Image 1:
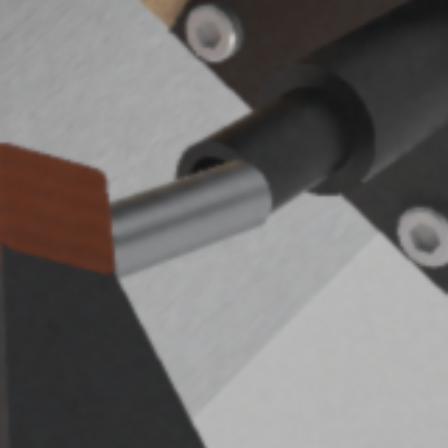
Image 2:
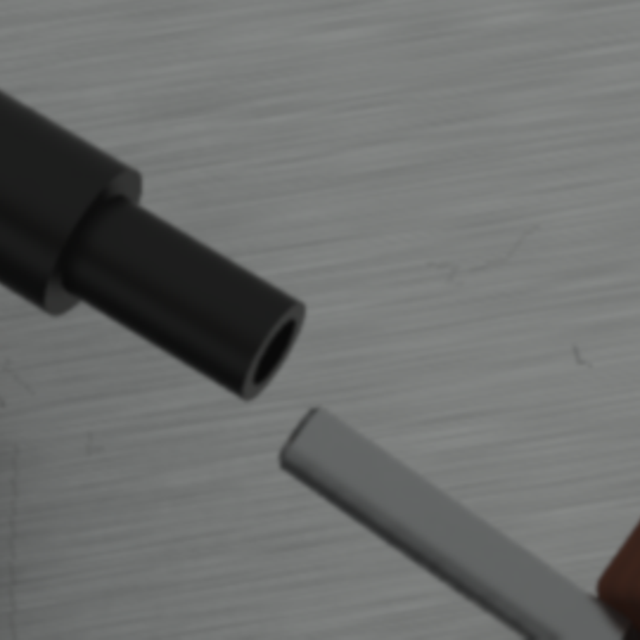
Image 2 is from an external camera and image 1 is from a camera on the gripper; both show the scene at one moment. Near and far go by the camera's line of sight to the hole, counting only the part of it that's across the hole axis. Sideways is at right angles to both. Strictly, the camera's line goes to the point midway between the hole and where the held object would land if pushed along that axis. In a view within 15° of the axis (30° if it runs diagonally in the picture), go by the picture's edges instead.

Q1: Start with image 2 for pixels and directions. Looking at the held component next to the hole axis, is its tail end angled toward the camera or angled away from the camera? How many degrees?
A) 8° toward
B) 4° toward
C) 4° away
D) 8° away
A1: D
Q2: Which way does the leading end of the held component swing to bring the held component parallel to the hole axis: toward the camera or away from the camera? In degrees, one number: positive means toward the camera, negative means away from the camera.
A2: -8
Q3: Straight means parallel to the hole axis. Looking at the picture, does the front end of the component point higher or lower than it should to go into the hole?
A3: higher
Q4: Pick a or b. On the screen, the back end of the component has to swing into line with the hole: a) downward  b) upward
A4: b
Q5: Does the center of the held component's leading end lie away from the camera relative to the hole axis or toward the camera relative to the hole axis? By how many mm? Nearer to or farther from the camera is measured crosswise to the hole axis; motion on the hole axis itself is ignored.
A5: toward, 5.9 mm
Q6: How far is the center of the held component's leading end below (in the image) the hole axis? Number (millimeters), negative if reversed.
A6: 3.9
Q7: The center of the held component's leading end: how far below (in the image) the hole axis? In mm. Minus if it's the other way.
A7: 3.9
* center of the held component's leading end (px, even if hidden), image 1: (248, 193)
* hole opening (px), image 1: (216, 188)
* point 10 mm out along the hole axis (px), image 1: (143, 233)
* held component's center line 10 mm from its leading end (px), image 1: (155, 226)
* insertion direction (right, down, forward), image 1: [0.64, -0.21, 0.74]
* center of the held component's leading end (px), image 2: (295, 432)
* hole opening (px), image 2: (274, 352)
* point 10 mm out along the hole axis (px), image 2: (397, 426)
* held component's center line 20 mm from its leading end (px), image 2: (545, 608)
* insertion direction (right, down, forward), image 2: [-0.80, -0.48, 0.35]
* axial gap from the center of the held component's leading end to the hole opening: 5.5 mm
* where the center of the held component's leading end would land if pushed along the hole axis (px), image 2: (226, 390)
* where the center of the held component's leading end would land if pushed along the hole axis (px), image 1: (286, 169)
